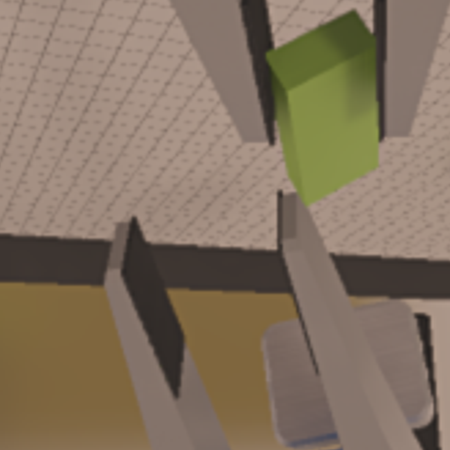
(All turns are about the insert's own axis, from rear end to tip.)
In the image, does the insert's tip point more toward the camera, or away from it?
away
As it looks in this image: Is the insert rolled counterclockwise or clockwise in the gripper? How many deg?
counterclockwise, 28°
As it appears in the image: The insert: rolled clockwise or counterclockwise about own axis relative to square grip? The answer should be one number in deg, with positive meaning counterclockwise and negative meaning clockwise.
28
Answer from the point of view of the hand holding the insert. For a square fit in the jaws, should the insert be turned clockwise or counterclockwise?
clockwise
